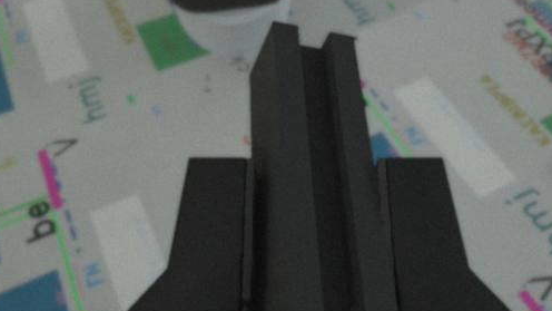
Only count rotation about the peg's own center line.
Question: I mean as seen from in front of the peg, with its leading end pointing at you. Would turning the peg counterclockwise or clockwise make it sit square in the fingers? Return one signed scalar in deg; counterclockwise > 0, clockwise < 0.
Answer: -18
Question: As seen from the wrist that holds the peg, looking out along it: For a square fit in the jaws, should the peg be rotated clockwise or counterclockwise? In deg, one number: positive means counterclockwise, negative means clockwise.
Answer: 18
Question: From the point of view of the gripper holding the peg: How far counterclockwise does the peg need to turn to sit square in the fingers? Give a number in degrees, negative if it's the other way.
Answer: 18
